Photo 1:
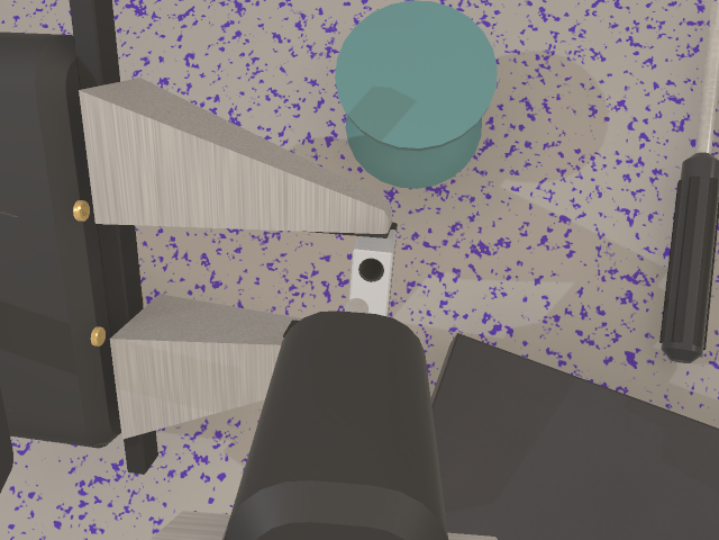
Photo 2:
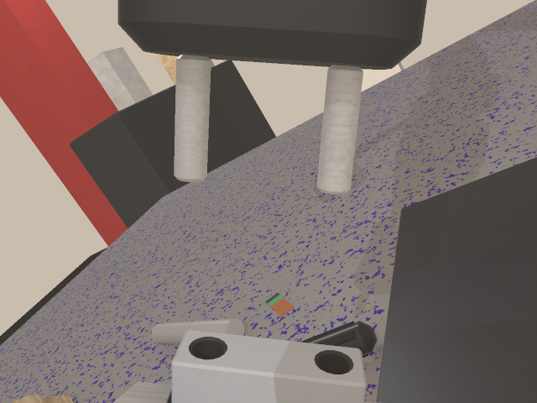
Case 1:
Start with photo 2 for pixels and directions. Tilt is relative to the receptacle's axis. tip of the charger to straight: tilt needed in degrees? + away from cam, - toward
+4°

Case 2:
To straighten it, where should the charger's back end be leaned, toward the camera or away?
It should be leaned toward the camera.

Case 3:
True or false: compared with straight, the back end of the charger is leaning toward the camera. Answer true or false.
false

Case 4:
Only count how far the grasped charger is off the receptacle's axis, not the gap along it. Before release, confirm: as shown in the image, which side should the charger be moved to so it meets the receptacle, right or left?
Right
